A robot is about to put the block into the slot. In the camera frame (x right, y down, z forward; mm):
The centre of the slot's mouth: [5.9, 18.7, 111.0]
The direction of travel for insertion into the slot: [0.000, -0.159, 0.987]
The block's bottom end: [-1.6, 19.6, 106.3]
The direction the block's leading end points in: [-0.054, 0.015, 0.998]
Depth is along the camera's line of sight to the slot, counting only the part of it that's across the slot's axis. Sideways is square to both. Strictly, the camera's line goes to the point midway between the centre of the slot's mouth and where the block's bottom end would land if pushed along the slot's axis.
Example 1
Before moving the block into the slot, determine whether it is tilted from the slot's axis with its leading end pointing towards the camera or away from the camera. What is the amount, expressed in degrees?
10° away

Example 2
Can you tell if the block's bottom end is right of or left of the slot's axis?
left

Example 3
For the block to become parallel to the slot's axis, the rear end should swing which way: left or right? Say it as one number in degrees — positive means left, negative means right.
4
